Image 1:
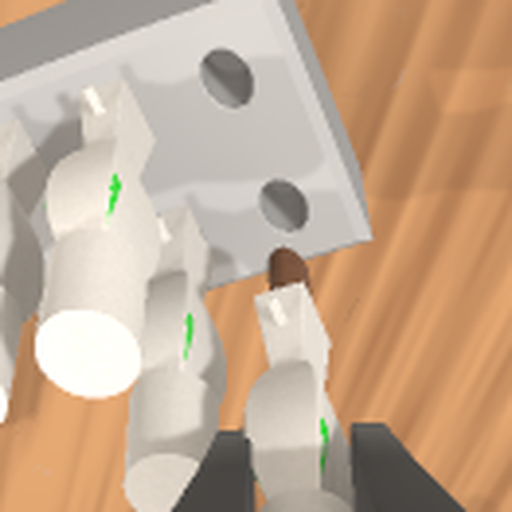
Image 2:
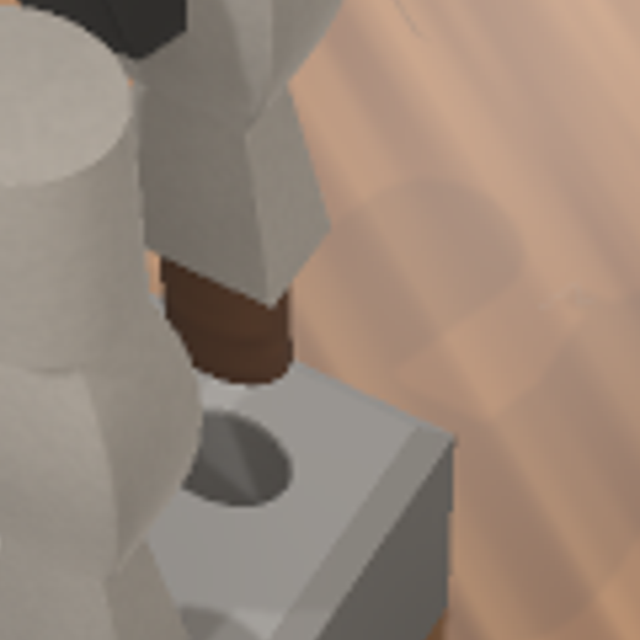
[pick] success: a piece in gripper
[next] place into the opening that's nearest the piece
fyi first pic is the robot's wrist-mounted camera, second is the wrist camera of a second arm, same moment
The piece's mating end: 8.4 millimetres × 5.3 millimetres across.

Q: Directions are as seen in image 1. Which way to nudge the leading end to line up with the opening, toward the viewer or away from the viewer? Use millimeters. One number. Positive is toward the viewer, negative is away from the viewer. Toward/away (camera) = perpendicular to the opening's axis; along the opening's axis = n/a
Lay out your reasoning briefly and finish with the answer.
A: Image 1: leading end at (288, 269), opening at (283, 207)
Image 2: leading end at (229, 346), opening at (221, 456)
Let g be the gap along the axis, d the offset away from image 1's camera, and s the offset to the right in image 1
s ≈ 0.0 mm
In image 1 it looks 8.7 mm out along the axis: 0.55 g + 0.83 d = 8.7
In image 2 it looks 6.7 mm out along the axis: 0.57 g - 0.63 d + 0.52 s = 6.7
Solving: g = 13.5 mm, d = 1.6 mm
Answer: 1.6
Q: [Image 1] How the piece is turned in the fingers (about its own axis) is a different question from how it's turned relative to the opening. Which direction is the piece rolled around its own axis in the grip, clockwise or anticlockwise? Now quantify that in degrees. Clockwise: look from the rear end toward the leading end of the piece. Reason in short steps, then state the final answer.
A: Across its leading end, its midline runs from (271, 274) to (305, 264)
Square in the fingers, that would run from (270, 270) to (306, 268)
So it's rolled about 17° anticlockwise
Answer: Anticlockwise, 17°
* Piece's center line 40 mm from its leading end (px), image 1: (303, 477)
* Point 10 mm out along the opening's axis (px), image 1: (286, 246)
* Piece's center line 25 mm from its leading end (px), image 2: (208, 66)
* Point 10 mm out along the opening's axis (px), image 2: (214, 364)
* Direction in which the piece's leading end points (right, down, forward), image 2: [-0.02, 0.51, 0.86]
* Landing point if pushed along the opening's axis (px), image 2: (237, 470)
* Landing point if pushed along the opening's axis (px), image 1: (284, 215)
